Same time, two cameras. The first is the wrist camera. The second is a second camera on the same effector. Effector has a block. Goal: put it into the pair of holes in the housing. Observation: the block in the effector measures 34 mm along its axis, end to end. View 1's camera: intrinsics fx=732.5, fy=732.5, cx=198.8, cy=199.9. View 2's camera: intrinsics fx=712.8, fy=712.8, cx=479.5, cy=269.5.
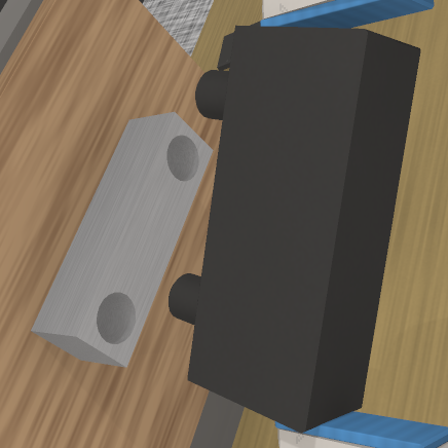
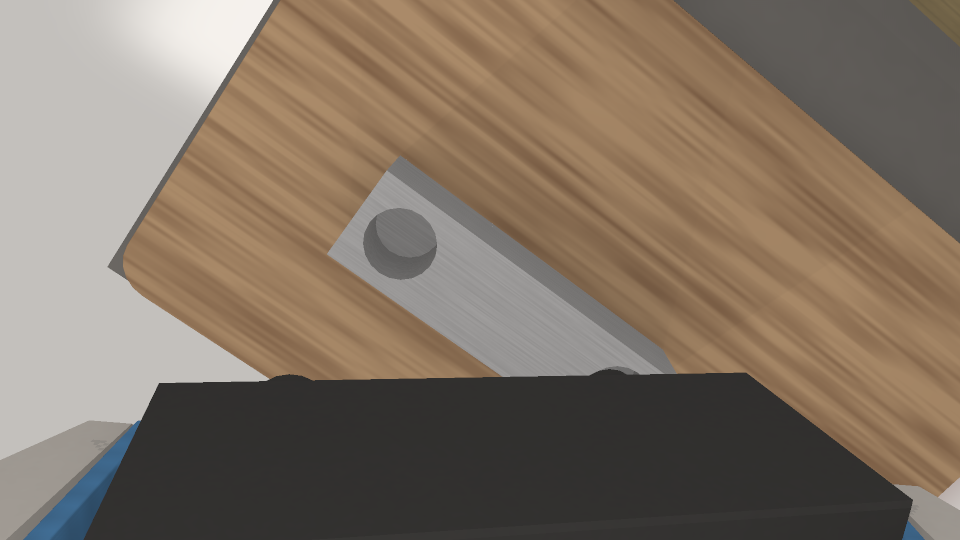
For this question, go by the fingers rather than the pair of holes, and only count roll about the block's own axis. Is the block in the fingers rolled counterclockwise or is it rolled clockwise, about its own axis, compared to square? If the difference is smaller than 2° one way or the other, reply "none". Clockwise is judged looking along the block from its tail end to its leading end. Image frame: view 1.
none
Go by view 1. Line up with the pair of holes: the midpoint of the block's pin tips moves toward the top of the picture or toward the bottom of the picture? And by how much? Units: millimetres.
Down, 6.7 mm
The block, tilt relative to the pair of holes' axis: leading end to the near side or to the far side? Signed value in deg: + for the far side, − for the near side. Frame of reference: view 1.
0
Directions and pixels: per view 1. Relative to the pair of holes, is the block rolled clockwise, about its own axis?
No
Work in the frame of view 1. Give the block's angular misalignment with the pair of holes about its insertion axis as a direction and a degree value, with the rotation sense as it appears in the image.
anticlockwise 32 deg
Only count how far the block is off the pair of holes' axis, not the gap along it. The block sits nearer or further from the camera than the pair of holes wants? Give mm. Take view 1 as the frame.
Nearer, 4.0 mm.
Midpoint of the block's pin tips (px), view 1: (195, 196)
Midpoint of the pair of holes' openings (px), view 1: (151, 233)
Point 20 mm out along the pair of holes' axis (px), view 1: (229, 232)
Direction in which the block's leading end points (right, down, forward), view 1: [-0.73, -0.18, 0.66]
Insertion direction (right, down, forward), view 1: [-0.74, 0.05, 0.67]
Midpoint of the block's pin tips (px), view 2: (453, 403)
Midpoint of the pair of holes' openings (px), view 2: (510, 323)
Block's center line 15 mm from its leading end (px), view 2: (481, 477)
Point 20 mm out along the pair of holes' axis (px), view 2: (515, 391)
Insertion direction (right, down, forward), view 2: [0.01, -0.29, 0.96]
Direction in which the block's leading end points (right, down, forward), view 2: [-0.21, -0.29, 0.93]
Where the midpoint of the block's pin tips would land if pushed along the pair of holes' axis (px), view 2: (459, 348)
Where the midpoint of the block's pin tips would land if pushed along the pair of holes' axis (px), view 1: (135, 200)
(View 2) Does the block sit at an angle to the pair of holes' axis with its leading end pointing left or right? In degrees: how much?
Left, 13°
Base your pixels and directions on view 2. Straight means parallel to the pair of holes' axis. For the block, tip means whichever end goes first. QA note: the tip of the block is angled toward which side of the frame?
Left
